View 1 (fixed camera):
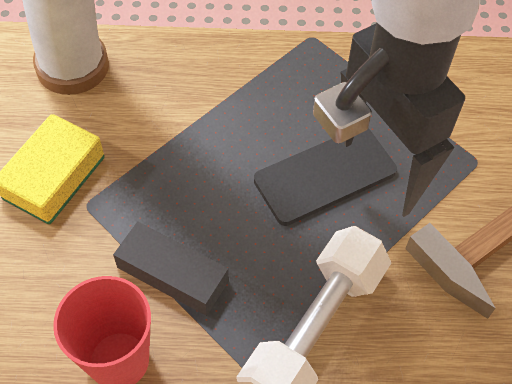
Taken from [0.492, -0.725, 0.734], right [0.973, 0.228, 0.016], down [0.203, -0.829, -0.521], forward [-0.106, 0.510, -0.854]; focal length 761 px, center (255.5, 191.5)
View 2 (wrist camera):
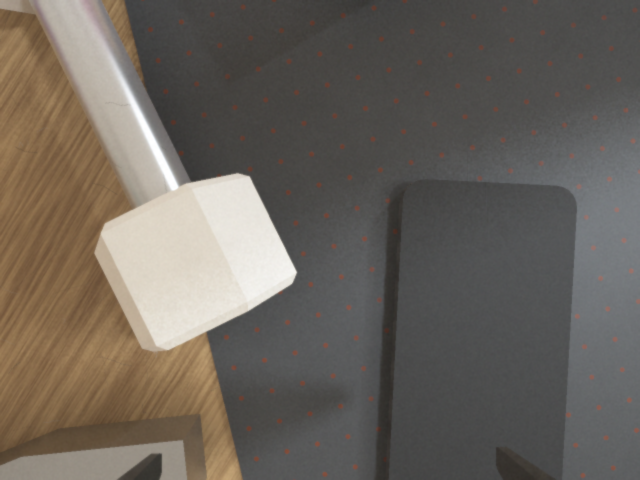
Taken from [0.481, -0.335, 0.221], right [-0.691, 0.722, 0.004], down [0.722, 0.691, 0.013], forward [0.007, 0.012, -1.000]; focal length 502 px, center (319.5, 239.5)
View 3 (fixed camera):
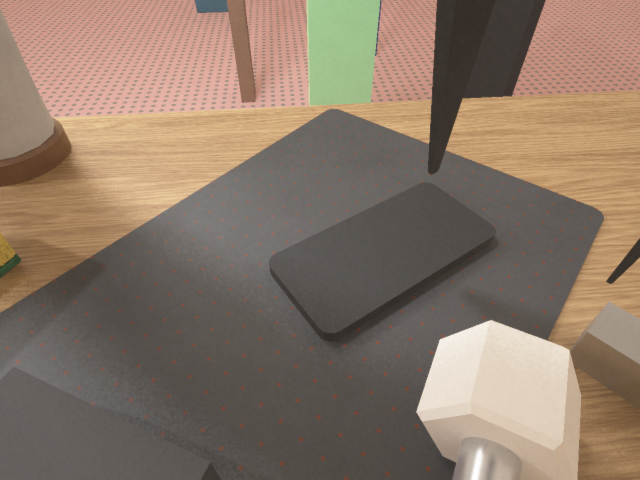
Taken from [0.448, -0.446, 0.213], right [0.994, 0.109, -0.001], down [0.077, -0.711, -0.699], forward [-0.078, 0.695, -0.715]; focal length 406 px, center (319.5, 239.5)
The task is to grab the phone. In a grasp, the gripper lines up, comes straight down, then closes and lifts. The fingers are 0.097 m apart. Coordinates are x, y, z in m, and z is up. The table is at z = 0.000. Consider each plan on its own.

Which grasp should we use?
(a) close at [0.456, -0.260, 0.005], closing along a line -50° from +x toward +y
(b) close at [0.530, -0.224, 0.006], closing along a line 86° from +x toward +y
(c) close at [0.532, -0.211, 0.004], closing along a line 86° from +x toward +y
(a)
